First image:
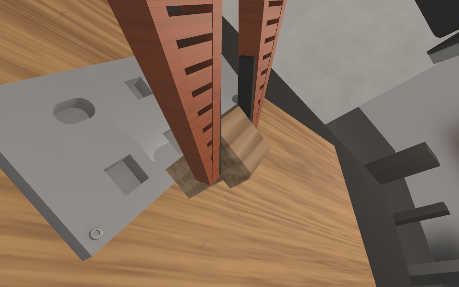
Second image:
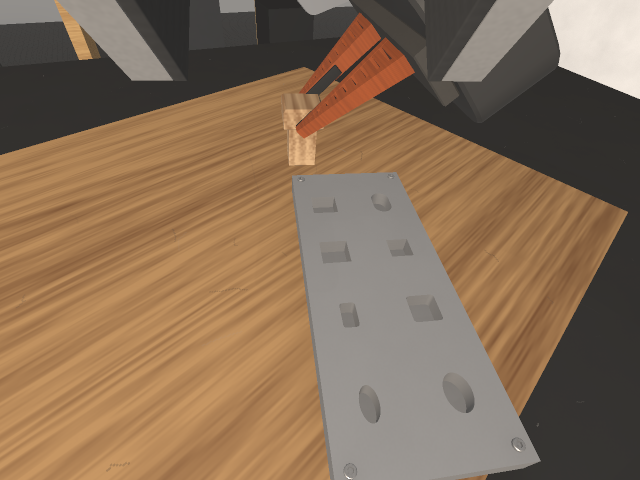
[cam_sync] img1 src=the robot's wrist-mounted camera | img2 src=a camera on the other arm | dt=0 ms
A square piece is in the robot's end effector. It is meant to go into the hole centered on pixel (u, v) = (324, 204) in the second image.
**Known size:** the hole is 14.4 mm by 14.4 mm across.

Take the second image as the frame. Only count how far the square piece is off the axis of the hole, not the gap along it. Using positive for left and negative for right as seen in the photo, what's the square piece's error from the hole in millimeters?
+15 mm

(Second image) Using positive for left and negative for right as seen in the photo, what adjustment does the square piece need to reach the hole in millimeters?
-15 mm

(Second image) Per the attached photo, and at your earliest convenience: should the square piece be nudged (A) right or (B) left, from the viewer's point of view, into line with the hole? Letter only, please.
A

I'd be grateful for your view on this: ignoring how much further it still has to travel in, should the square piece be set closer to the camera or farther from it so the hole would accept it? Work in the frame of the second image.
farther

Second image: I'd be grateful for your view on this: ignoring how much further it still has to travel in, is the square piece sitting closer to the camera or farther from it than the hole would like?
closer
